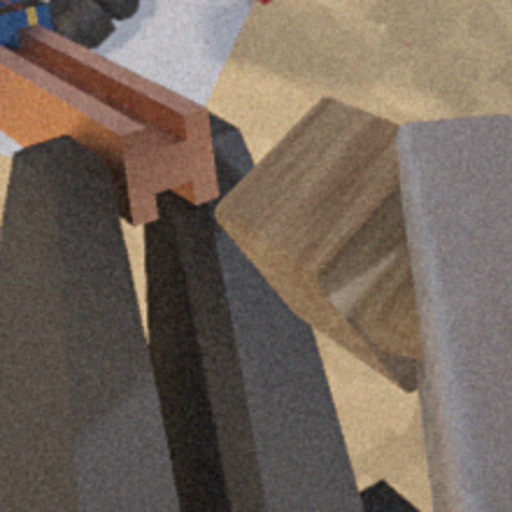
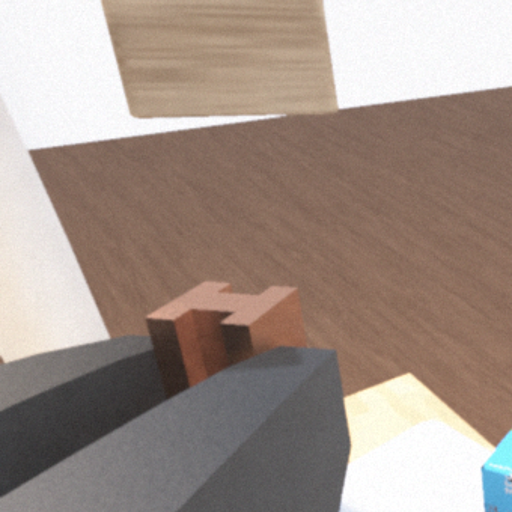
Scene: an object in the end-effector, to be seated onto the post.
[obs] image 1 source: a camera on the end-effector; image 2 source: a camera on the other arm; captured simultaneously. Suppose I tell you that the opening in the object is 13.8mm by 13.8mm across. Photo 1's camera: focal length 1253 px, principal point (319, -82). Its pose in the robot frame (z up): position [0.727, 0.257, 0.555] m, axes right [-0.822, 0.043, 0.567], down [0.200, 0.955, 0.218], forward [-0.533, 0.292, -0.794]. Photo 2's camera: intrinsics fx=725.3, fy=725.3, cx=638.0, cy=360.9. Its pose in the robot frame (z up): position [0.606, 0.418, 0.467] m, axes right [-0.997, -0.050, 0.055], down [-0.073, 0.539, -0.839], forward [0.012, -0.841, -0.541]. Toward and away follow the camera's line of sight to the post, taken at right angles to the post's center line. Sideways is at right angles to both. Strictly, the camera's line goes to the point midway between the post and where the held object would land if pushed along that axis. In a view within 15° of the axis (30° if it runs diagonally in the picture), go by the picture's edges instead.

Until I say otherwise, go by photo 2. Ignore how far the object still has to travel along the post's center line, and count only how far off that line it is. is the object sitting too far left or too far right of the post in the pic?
too far right

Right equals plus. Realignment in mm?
-6 mm

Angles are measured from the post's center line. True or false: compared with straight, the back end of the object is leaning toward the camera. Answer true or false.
false

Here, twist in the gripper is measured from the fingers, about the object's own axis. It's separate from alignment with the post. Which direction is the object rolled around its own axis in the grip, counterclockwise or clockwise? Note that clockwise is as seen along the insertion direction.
counterclockwise

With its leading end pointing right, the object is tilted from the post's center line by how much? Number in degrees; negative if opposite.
1

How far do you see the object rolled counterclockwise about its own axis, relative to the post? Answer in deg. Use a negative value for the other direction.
29
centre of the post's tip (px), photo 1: (171, 166)
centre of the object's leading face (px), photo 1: (313, 205)
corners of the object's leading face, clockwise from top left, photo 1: (326, 90), (407, 200), (299, 320), (209, 211)
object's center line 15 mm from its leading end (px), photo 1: (384, 245)
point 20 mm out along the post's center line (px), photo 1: (247, 213)
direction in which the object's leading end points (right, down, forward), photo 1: [-0.53, -0.10, 0.84]
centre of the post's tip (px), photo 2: (225, 301)
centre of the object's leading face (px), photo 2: (239, 106)
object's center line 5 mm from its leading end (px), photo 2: (230, 59)
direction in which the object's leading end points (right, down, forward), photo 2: [-0.03, 0.91, 0.42]
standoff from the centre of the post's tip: 25 mm
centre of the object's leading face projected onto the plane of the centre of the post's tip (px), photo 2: (274, 304)
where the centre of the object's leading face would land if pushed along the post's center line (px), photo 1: (212, 150)

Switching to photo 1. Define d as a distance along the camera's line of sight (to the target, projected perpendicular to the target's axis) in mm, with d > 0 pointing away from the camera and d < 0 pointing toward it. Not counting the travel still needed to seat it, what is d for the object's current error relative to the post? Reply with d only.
4

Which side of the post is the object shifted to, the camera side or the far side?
The far side, 4 mm.

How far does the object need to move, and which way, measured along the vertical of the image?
5 mm toward the bottom

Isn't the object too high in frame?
Yes
